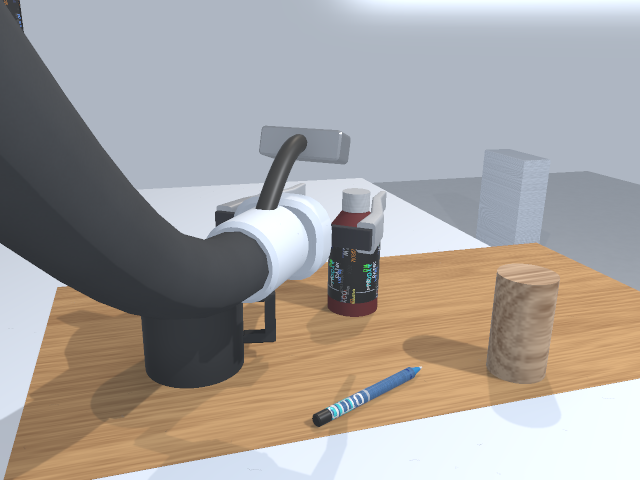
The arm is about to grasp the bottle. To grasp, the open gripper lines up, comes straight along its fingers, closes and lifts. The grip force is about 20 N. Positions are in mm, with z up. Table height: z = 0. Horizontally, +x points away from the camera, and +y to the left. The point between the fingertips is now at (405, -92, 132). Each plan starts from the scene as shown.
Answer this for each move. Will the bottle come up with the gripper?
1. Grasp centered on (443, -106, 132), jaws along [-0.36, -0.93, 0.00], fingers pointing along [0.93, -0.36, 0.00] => No.
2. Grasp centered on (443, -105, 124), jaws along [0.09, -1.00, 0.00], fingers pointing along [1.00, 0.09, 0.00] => No.
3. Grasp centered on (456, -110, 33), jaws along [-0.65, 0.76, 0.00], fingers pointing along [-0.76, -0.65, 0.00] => Yes.
